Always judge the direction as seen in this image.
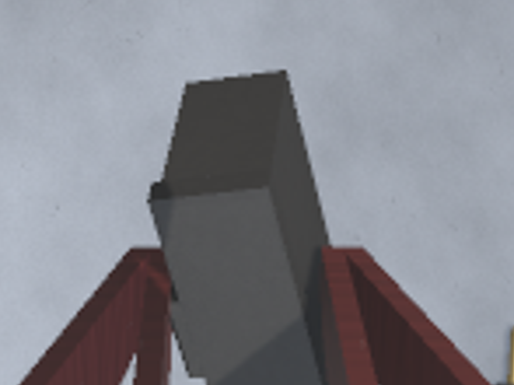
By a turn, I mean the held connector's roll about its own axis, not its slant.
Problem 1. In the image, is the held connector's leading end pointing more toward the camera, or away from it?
away
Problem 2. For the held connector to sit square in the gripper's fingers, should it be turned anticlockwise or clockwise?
clockwise
